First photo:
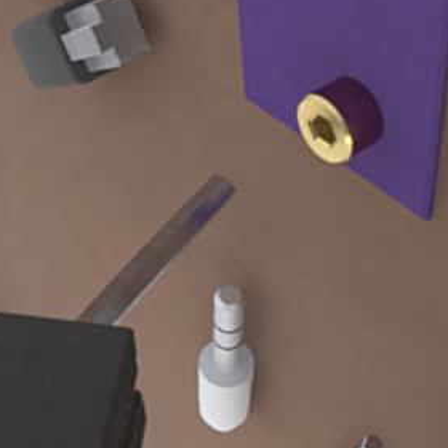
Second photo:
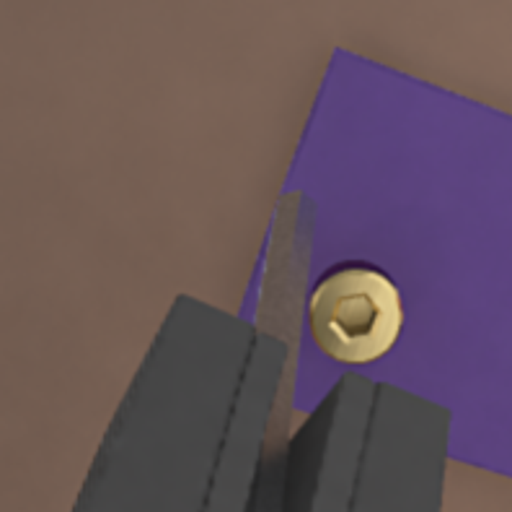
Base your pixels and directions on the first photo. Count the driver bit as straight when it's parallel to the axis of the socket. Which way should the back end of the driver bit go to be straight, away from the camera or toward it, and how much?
Away from the camera, 13 degrees.
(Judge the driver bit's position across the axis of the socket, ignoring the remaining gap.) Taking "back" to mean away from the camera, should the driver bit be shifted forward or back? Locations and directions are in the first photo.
forward
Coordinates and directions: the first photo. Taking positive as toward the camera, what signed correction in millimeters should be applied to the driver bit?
+14 mm
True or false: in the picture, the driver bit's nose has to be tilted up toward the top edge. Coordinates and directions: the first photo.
False
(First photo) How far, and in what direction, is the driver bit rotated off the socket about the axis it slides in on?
6 degrees counterclockwise
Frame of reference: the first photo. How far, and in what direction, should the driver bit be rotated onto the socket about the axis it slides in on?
6 degrees clockwise
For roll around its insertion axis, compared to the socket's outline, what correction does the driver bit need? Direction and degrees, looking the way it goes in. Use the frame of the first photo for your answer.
Clockwise 6°
